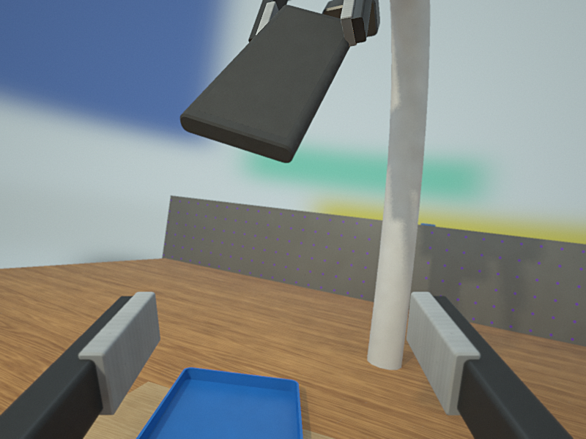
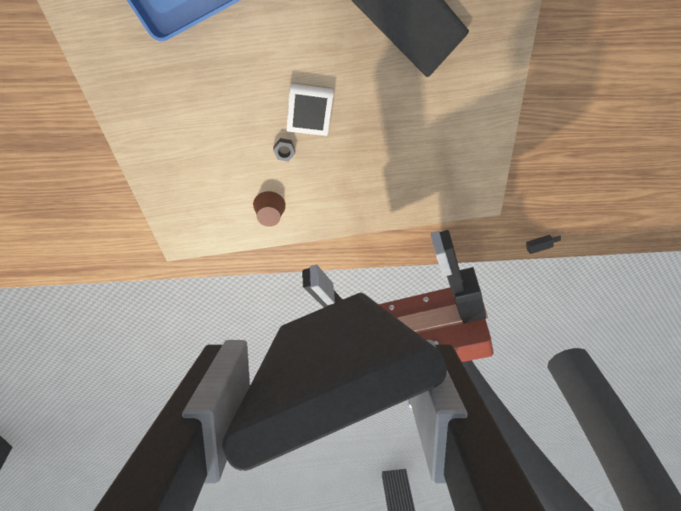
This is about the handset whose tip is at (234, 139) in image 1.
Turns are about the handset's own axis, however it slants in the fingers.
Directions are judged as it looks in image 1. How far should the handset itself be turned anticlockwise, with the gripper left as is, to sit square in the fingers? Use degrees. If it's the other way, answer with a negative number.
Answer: 23
